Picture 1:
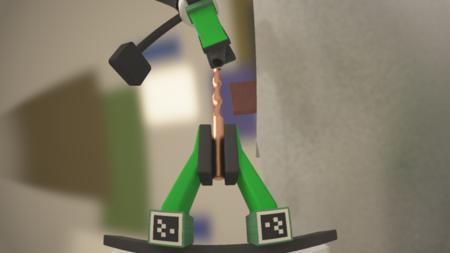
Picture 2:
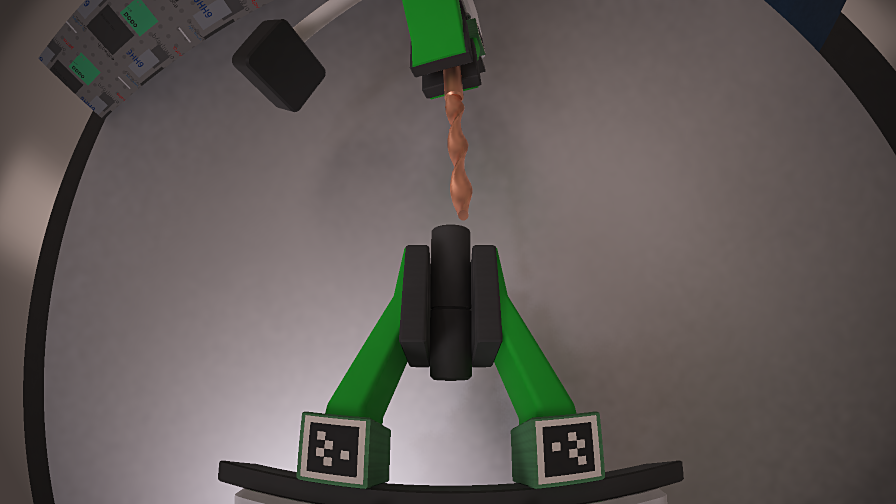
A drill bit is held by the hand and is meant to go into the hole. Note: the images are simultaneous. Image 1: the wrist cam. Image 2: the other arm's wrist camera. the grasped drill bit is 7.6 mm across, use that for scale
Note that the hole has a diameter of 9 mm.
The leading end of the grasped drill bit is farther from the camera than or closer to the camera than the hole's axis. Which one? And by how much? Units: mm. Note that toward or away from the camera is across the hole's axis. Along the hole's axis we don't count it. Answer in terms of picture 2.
1 mm closer
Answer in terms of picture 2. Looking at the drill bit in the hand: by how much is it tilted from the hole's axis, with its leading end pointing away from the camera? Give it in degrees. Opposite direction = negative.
-5
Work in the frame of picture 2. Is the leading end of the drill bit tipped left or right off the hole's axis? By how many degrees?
3° right
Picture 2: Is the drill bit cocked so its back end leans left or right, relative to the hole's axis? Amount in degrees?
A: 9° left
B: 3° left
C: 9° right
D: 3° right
B
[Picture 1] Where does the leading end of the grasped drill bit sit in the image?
[217, 69]
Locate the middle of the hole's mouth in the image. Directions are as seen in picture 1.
[217, 62]
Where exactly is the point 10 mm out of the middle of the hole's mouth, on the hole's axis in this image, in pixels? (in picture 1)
[216, 70]
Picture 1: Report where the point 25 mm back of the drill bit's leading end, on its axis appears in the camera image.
[217, 89]
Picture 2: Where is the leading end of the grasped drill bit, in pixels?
[463, 215]
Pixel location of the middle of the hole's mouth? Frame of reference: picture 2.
[450, 230]
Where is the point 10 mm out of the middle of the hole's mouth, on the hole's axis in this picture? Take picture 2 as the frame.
[450, 202]
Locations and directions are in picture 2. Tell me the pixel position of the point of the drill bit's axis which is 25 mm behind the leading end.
[458, 153]
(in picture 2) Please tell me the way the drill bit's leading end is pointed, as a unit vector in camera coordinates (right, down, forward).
[0.05, 0.93, -0.37]
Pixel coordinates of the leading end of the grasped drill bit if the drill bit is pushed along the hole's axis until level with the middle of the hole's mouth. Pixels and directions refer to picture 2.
[463, 229]
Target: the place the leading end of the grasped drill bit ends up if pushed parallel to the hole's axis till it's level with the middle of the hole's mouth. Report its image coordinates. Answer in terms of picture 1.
[217, 66]
